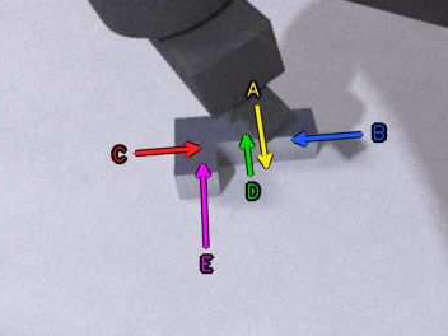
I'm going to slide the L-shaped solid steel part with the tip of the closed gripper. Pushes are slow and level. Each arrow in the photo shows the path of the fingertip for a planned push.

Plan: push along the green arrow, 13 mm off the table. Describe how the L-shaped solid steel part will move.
It slides, and turns counterclockwise by about 15° (seen from above).
